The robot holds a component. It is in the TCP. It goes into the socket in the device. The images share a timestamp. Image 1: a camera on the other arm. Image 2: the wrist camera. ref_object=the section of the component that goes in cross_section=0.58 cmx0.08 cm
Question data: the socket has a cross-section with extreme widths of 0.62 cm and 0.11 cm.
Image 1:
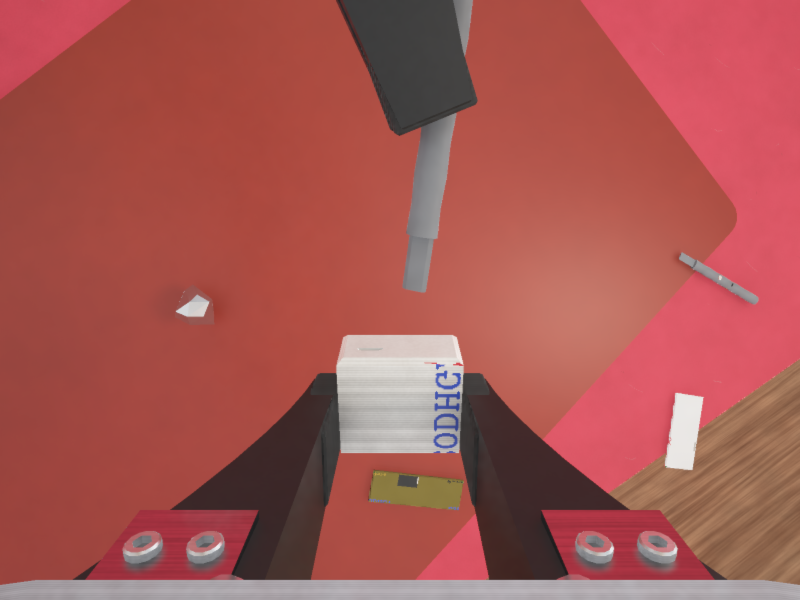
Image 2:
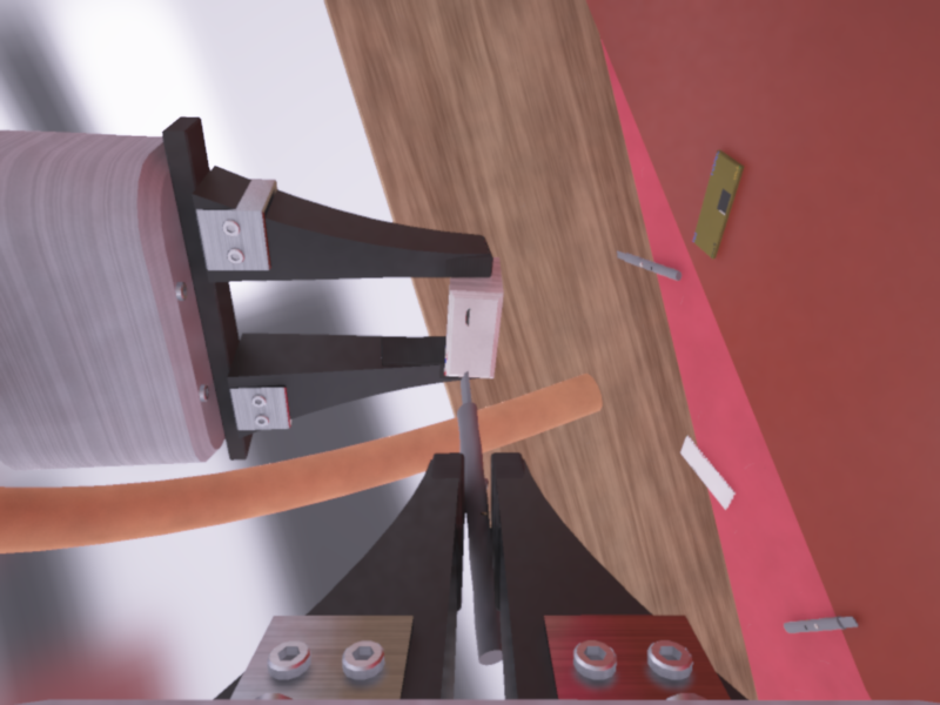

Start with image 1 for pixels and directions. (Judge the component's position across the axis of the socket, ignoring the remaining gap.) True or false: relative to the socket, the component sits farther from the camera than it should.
False

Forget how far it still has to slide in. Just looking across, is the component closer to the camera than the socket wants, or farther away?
closer

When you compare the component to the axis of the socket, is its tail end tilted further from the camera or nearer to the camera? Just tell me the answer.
Further

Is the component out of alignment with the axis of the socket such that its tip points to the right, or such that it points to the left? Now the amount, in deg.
Left, 8°

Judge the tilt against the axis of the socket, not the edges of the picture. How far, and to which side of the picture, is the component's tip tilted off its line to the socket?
8° to the left

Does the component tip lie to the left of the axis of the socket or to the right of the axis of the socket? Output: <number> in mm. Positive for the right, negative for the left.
11

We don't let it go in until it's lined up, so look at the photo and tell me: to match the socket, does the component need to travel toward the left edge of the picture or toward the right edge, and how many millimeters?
Toward the left edge, 11 mm

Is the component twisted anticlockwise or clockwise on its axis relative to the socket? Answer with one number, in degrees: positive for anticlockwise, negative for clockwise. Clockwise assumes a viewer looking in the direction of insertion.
-15
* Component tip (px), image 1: (413, 290)
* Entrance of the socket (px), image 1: (370, 349)
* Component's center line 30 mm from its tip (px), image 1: (432, 161)
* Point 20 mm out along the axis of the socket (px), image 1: (368, 273)
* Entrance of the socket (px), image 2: (467, 317)
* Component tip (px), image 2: (463, 377)
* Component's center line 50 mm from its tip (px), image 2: (479, 533)
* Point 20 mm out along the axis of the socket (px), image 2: (467, 354)
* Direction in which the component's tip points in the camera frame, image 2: [-0.08, -0.66, 0.75]
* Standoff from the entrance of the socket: 16 mm
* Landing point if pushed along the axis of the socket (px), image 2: (463, 347)
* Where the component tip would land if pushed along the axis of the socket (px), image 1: (412, 350)
